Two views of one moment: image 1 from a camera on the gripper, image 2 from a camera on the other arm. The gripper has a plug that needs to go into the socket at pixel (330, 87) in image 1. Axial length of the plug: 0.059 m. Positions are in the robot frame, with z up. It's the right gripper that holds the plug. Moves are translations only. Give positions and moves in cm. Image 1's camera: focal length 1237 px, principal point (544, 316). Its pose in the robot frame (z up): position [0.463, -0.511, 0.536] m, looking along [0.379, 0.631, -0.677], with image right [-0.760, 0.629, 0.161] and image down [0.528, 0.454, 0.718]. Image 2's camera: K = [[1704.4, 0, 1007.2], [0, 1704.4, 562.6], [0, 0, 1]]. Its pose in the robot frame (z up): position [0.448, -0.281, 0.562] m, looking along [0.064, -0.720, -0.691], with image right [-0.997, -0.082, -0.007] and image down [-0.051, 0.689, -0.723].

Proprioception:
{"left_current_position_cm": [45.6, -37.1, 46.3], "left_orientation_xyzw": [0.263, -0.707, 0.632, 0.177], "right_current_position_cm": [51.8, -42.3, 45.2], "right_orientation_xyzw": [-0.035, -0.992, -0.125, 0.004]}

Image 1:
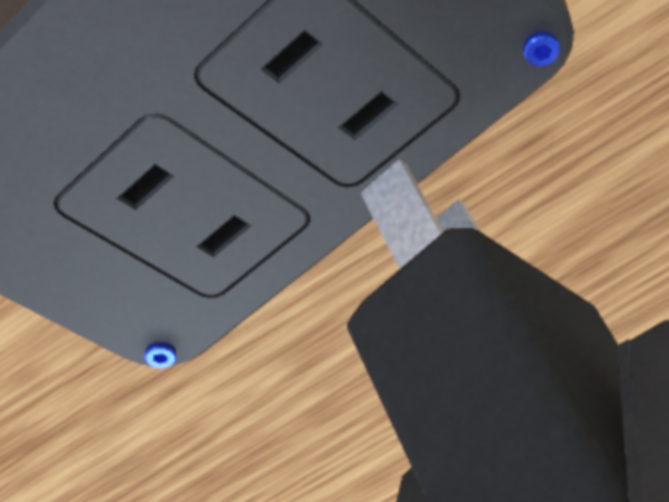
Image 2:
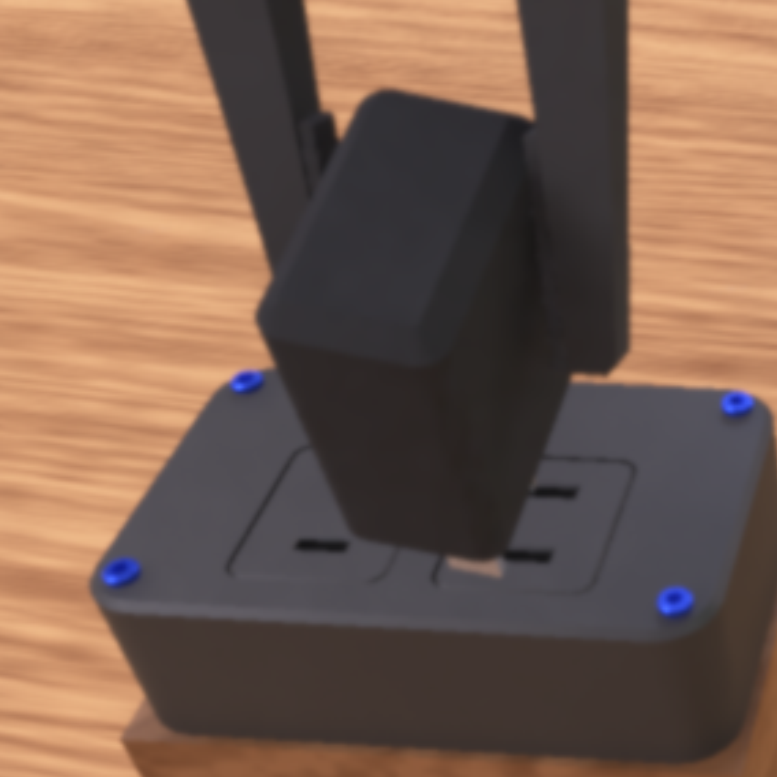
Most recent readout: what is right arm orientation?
[-0.035, -0.992, -0.125, 0.004]
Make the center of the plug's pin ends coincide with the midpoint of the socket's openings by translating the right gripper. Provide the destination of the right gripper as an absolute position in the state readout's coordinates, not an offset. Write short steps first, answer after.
Now at [51.8, -42.3, 45.2]
Move by [0.0, -1.3, -1.1]
x: 51.8 + 0.0 = 51.8
y: -42.3 - 1.3 = -43.6
z: 45.2 - 1.1 = 44.1
So: [51.8, -43.6, 44.1]
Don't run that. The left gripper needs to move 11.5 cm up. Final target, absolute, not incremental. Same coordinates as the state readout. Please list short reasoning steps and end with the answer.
Now at [45.6, -37.1, 46.3]
Move by [0.0, 0.0, 11.5]
x: 45.6 + 0.0 = 45.6
y: -37.1 + 0.0 = -37.1
z: 46.3 + 11.5 = 57.8
So: [45.6, -37.1, 57.8]
